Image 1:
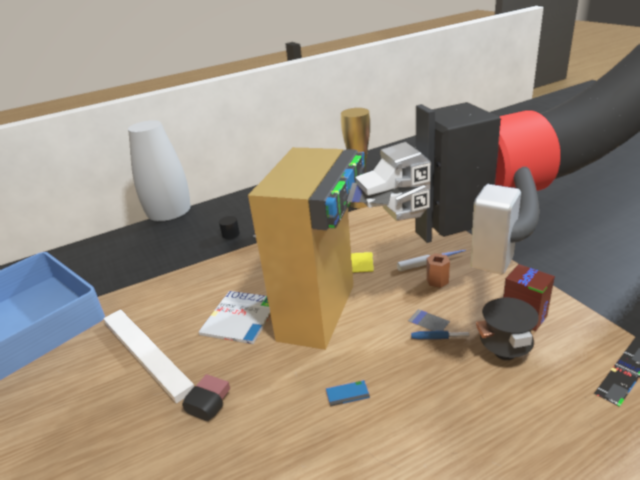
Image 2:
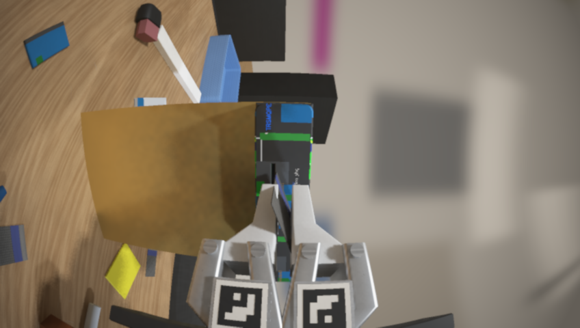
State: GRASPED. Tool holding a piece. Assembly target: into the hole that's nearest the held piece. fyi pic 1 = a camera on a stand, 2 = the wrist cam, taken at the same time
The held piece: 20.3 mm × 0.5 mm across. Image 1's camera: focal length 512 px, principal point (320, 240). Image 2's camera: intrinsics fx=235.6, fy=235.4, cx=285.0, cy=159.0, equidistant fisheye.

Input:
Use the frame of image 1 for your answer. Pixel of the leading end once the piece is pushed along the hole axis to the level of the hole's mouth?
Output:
(347, 191)
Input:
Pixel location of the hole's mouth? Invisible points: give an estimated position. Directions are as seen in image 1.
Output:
(347, 198)
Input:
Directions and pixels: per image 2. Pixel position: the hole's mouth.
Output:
(272, 186)
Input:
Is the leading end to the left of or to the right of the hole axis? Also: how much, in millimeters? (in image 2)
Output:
right, 5 mm
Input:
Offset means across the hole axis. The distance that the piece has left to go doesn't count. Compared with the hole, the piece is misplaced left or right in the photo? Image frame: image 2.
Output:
Right
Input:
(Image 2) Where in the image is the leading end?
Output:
(283, 192)
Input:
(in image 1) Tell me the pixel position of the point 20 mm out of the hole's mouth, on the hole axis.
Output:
(371, 200)
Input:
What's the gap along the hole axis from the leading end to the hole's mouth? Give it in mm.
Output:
2 mm
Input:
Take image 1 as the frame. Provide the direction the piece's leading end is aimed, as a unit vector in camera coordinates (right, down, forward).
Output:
[-0.95, -0.09, 0.31]
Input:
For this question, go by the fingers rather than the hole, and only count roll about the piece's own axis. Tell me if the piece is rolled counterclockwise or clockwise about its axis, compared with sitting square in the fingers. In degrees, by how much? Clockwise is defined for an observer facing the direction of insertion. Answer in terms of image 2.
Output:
counterclockwise, 20°
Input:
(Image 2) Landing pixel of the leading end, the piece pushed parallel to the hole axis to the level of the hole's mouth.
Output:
(283, 190)
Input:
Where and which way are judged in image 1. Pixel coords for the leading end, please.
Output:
(349, 192)
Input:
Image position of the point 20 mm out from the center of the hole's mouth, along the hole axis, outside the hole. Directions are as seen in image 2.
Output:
(269, 205)
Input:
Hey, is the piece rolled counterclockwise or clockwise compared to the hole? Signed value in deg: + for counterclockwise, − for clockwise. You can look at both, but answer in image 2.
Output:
20
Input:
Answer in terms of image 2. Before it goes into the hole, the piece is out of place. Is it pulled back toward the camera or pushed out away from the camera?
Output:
Pushed out
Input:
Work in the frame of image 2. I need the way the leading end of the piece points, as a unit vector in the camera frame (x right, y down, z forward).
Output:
[0.01, -0.24, 0.97]
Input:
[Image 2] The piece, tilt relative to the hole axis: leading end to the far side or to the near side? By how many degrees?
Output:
0°
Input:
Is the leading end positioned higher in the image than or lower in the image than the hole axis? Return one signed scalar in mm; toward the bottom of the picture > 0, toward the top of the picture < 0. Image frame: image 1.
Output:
-5
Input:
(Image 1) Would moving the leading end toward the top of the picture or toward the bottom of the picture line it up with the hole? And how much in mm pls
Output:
down, 5 mm
